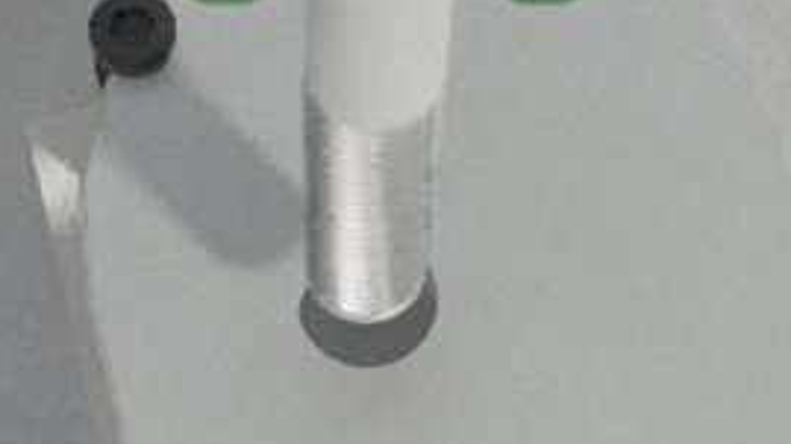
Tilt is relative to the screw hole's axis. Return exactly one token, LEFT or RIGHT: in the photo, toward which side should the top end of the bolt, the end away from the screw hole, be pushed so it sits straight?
LEFT
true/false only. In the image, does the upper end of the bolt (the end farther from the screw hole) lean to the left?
false
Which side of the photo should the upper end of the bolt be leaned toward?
The left.
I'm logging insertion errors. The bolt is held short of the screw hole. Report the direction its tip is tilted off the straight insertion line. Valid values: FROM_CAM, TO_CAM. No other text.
TO_CAM
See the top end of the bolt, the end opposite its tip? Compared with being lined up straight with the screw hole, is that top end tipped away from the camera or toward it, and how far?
Away from the camera, 6.2 degrees.
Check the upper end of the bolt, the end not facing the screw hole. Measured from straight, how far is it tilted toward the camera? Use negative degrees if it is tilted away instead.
-6.2°
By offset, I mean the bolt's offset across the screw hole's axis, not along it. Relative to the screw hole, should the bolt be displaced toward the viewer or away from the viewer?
Away from the viewer
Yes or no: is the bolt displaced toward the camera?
Yes
